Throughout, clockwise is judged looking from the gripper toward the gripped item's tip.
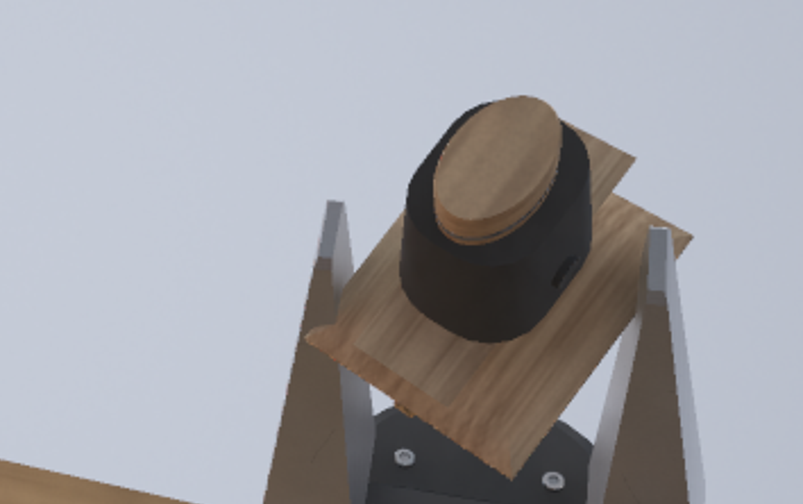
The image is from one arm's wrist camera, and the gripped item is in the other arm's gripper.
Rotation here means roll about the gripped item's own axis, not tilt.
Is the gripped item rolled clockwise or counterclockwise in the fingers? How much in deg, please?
counterclockwise, 28°

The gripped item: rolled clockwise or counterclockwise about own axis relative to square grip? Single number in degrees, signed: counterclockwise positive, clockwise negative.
+28

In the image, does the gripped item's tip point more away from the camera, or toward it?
toward
